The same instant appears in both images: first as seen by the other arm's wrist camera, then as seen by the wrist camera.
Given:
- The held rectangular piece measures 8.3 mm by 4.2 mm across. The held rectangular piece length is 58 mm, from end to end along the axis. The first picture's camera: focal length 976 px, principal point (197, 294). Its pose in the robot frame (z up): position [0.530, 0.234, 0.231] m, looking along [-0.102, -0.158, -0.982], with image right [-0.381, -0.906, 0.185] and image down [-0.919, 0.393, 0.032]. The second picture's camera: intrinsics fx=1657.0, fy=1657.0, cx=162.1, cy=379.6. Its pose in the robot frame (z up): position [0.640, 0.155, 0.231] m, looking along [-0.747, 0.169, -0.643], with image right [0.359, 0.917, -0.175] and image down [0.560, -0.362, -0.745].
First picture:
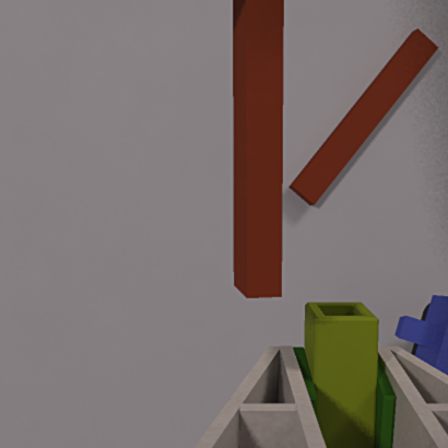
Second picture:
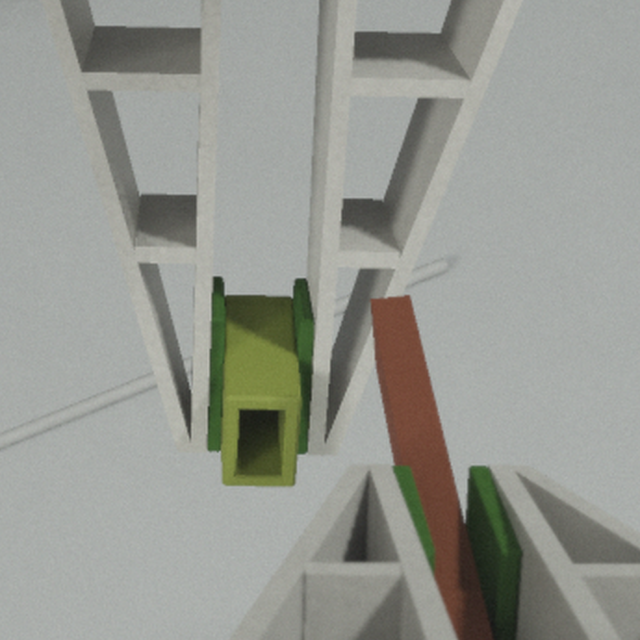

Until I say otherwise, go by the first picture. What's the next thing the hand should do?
Tilt the held rectangular piece's back end 2° farther from the camera, pivoting on its tip. Twist it 8° clockwise, as seen from its back end. Shift the held rectangular piece 10.7 mm right and 20.5 mm farther from the camera. Then guide it straight in.

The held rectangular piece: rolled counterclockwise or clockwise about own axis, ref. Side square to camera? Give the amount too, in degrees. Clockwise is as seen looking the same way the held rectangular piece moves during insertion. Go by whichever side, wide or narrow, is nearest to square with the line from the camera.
12° counterclockwise

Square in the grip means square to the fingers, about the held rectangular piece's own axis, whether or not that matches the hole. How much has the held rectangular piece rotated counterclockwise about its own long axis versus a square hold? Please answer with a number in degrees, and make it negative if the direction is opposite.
7
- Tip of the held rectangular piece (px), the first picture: (257, 290)
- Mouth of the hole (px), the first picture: (340, 309)
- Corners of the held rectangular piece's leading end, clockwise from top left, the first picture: (233, 285), (266, 283), (281, 297), (246, 298)
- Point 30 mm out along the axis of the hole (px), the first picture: (345, 90)
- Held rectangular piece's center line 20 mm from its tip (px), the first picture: (257, 121)
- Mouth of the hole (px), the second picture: (260, 444)
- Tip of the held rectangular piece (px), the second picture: (392, 331)
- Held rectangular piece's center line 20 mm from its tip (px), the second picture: (414, 435)
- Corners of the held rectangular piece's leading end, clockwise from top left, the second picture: (370, 299), (410, 294), (414, 362), (375, 366)
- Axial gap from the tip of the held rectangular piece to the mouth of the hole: 5.7 mm
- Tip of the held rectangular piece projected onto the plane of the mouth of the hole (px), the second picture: (387, 303)
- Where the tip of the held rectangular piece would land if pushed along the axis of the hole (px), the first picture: (256, 337)
